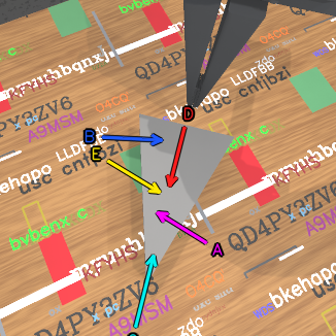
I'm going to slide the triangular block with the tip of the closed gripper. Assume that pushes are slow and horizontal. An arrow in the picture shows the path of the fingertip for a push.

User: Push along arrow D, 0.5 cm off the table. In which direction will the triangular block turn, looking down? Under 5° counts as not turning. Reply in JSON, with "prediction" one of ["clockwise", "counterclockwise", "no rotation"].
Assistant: {"prediction": "no rotation"}
